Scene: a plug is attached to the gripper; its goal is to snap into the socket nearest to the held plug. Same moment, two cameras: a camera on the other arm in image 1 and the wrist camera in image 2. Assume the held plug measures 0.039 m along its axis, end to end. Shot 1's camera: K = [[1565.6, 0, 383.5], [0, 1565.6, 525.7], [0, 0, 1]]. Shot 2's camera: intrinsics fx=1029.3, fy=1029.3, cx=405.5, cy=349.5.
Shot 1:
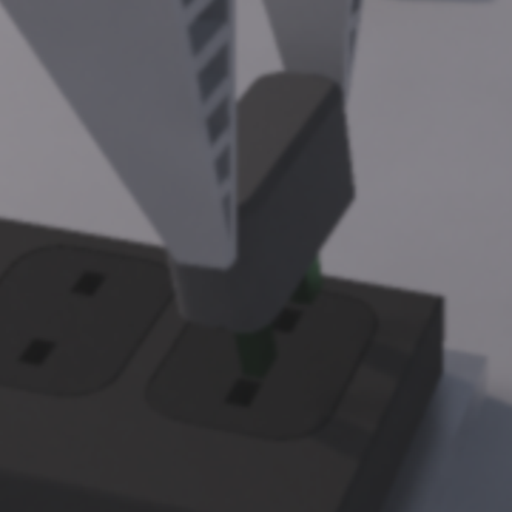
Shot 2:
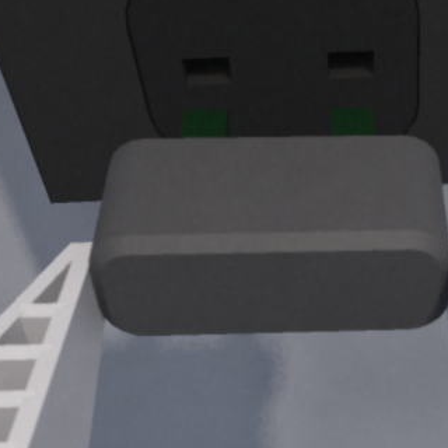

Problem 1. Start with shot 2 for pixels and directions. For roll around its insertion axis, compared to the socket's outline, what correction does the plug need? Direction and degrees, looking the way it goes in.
Counterclockwise 2°
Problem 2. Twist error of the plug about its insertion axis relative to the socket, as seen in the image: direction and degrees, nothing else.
clockwise 2°
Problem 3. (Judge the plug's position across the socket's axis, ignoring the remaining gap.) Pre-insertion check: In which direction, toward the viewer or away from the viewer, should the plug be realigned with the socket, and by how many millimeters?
Toward the viewer, 4.3 mm
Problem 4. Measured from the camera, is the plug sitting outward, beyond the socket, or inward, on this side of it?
Outward
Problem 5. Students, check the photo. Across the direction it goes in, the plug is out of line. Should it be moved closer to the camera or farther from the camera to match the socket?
Closer
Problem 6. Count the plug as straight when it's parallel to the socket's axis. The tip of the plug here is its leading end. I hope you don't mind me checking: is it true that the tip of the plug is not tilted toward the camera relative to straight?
Yes
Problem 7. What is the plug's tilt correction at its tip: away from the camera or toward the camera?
The tip needs 5° toward the camera.
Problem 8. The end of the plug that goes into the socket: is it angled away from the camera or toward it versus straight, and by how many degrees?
Away from the camera, 5°
